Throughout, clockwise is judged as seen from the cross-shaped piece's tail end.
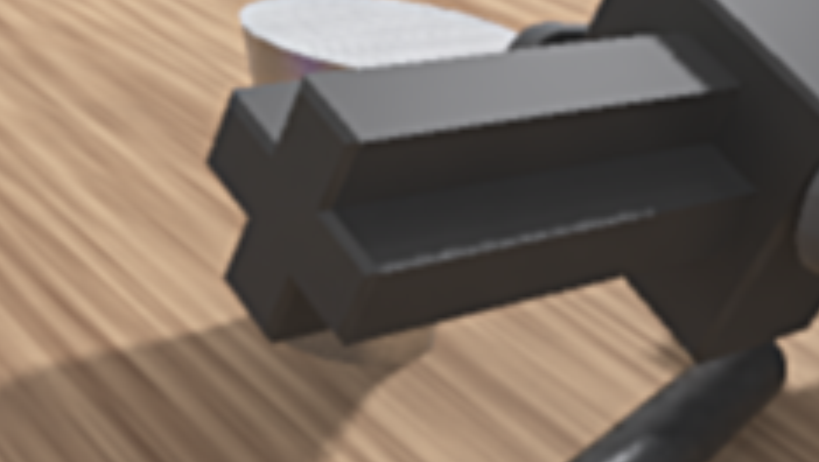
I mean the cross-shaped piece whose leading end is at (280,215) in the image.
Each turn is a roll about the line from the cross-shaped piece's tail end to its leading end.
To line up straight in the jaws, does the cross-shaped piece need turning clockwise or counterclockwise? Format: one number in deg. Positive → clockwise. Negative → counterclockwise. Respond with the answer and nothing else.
+21.5
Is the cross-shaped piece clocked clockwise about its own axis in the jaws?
No
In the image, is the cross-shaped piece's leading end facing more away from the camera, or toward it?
Toward
